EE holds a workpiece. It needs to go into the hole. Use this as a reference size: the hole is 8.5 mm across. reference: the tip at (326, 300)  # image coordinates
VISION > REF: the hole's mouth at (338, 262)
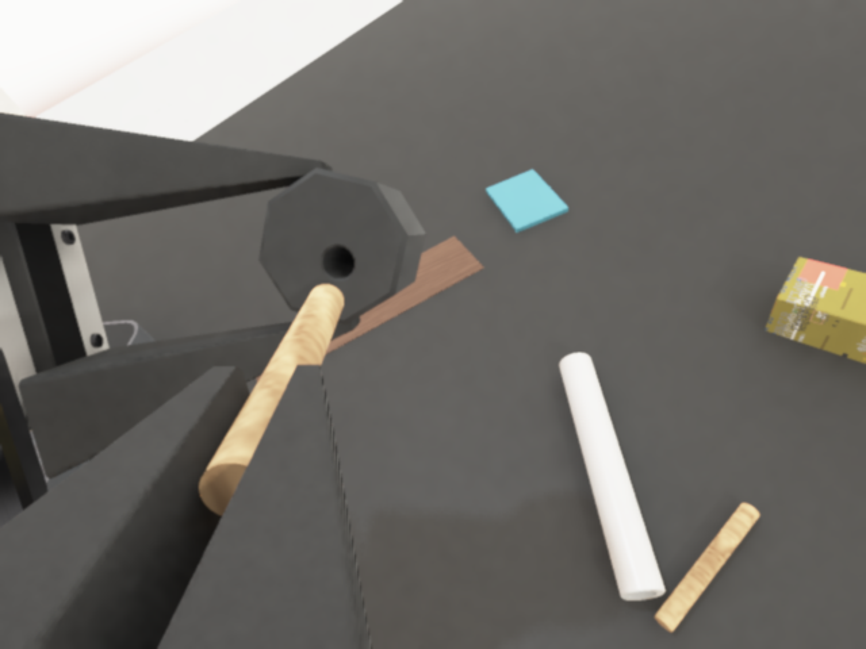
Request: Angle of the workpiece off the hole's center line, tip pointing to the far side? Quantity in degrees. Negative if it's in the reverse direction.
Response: 5
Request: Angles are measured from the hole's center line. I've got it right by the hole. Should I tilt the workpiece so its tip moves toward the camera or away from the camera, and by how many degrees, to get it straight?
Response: Tip toward the camera, 5°
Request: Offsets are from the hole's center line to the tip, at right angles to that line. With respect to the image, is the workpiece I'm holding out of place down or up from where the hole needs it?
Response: down
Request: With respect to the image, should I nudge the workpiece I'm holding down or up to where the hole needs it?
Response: up
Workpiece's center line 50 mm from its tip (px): (272, 413)
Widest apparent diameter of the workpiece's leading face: 35 px
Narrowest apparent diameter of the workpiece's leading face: 32 px
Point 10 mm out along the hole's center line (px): (325, 265)
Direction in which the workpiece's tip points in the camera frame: [-0.03, -0.37, 0.93]
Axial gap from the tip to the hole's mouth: 11.5 mm
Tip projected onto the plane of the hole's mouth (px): (340, 294)
